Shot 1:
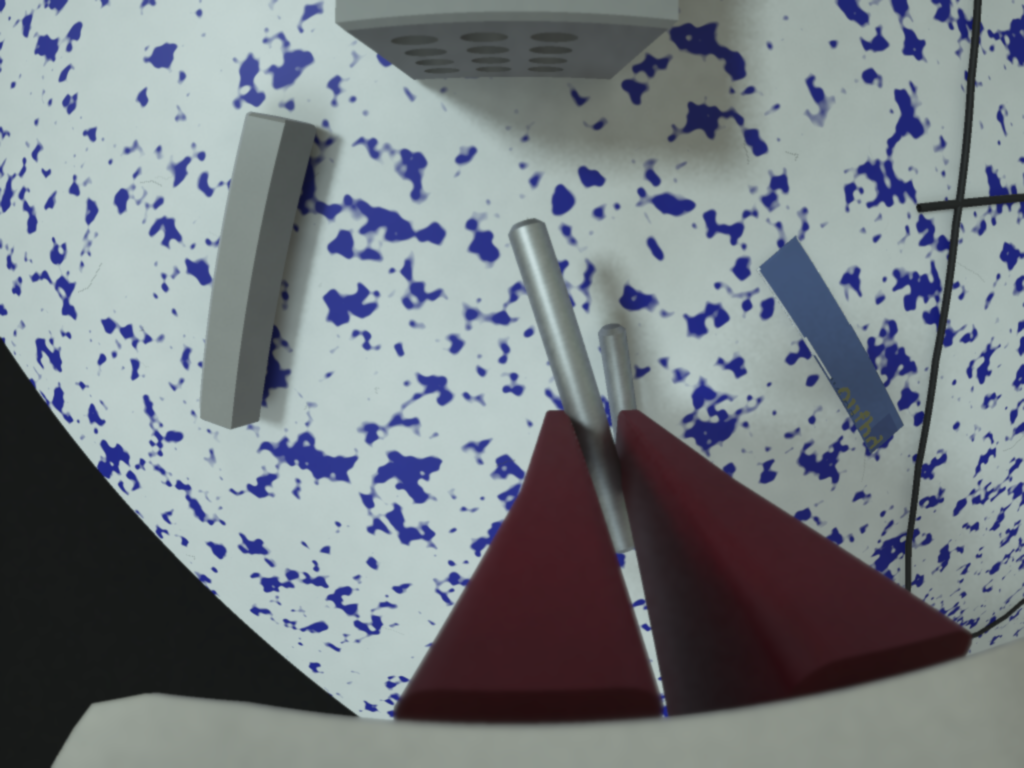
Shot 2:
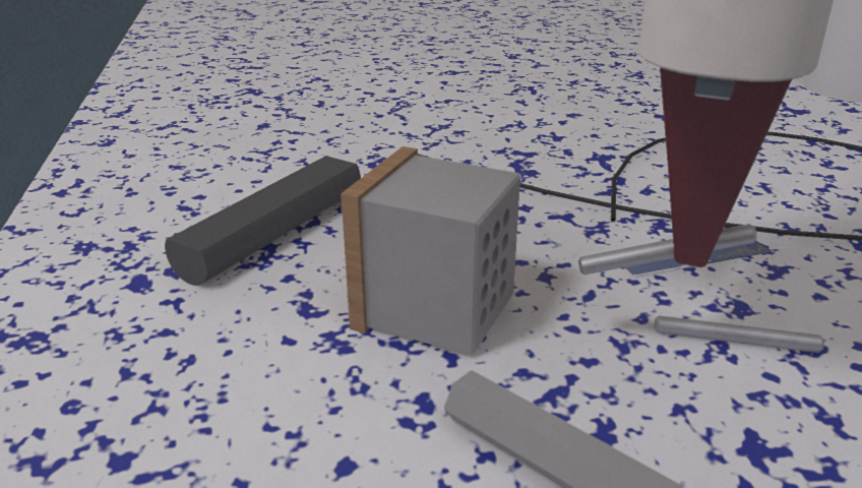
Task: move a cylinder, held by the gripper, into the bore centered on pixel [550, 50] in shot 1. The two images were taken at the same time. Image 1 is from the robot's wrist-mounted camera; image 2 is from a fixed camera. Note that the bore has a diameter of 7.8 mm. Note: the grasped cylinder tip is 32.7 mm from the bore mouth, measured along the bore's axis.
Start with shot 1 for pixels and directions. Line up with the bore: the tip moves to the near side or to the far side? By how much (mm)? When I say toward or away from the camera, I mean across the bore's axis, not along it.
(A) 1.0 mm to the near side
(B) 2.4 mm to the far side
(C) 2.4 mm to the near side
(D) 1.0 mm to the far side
A
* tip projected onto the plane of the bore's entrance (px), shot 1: (524,51)
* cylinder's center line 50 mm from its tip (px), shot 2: (710,241)
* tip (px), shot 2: (579,266)
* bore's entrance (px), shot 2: (504,242)
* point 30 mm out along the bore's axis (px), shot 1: (549,209)
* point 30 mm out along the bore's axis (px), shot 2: (576,257)

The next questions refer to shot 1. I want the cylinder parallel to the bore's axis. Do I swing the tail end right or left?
left

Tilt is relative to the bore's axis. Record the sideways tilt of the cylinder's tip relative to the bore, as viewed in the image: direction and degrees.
Left, 19°
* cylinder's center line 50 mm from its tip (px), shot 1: (603,473)
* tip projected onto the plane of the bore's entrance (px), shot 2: (500,249)

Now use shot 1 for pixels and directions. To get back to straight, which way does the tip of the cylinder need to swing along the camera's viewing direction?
Toward the camera

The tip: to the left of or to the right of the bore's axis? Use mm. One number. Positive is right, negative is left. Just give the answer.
-4.7

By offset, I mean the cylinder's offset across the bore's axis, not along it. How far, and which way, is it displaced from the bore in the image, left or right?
4.7 mm left
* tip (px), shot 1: (524,222)
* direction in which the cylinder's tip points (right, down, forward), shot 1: [-0.31, -0.95, -0.08]
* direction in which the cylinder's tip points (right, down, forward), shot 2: [-0.96, 0.20, 0.22]

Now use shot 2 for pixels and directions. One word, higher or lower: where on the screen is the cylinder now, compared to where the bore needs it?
lower
